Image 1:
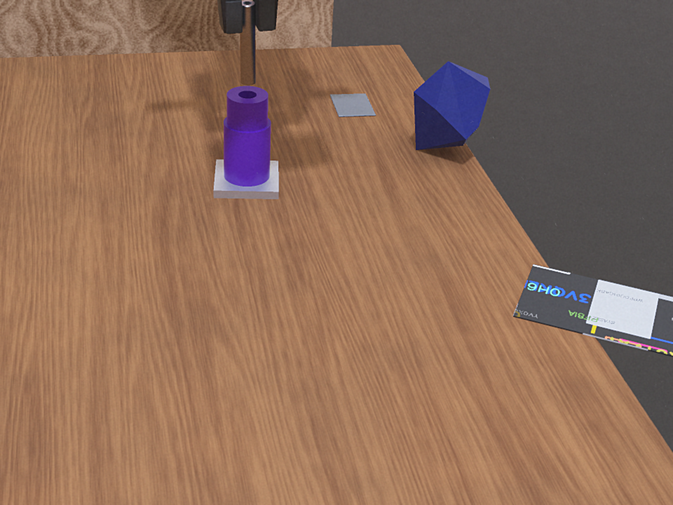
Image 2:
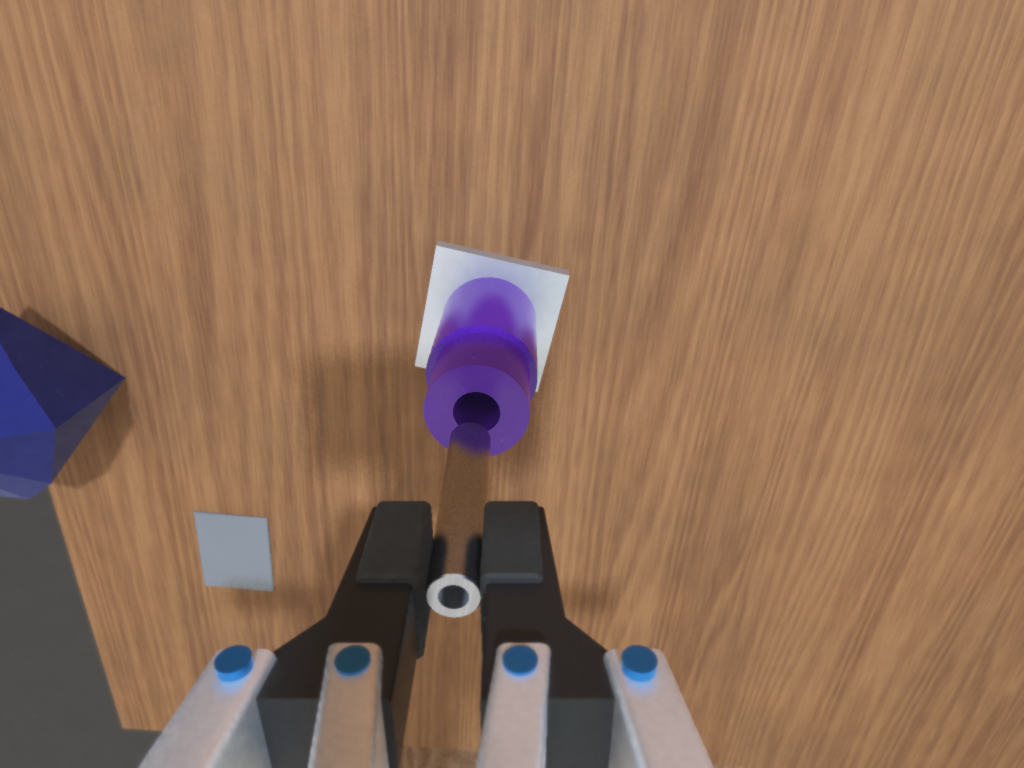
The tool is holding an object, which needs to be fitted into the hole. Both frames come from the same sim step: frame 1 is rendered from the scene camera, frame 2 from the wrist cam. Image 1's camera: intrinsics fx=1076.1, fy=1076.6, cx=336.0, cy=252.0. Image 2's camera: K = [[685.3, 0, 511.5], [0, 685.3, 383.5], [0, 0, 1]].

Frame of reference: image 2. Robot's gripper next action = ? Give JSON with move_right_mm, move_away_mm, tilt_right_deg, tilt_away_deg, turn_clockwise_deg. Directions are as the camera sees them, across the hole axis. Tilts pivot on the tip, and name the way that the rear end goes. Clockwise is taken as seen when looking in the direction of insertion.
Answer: {"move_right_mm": 0.5, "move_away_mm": -3.5, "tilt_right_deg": -1, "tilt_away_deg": 2, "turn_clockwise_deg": 0}
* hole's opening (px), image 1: [247, 94]
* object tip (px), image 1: [248, 81]
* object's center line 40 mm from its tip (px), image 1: [247, 19]
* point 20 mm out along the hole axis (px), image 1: [247, 63]
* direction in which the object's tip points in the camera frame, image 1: [-0.04, 0.82, 0.57]
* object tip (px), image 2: [470, 440]
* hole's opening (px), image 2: [476, 412]
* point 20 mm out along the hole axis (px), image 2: [469, 460]
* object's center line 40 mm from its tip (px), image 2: [457, 557]
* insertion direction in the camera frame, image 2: [0.02, -0.46, 0.89]
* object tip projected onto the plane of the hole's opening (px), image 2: [472, 425]
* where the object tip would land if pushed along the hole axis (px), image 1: [248, 92]

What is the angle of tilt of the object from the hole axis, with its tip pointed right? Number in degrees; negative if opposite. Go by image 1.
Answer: 1.1
